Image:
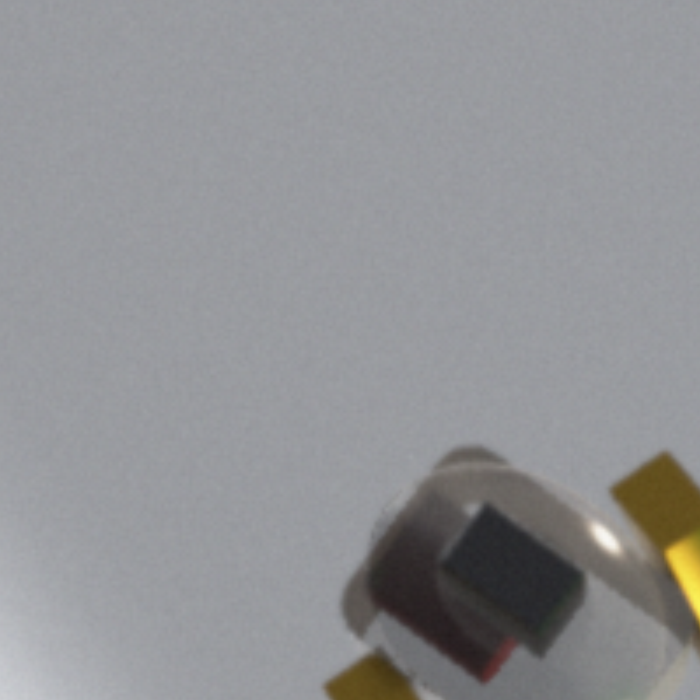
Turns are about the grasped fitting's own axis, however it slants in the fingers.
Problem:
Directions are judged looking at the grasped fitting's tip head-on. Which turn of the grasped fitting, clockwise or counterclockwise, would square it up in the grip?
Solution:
clockwise
